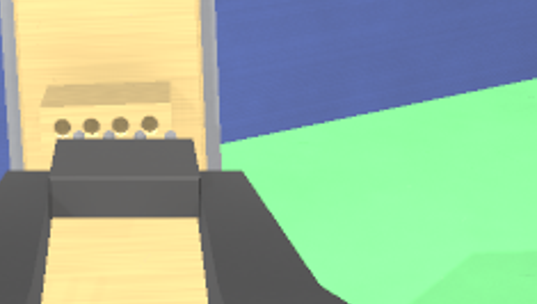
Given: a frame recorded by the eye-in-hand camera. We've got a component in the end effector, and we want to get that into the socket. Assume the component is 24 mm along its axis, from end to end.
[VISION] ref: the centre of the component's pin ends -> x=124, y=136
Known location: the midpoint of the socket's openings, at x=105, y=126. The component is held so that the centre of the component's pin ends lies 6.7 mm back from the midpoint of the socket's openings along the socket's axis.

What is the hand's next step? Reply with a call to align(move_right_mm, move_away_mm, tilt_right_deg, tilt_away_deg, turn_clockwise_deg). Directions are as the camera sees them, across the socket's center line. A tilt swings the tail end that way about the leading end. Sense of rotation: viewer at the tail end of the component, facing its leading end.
align(-3.4, 1.3, -2, 0, -3)

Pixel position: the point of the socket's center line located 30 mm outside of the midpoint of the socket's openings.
x=93, y=202

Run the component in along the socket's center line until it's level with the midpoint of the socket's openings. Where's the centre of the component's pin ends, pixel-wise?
x=126, y=122

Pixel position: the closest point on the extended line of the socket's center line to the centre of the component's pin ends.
x=103, y=140

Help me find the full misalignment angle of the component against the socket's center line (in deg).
2 deg
